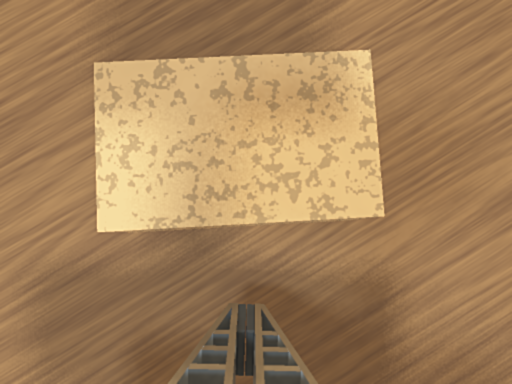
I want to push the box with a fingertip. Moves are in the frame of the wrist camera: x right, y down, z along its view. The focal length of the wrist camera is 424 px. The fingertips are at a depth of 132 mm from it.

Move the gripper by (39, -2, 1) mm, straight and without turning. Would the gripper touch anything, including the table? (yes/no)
no
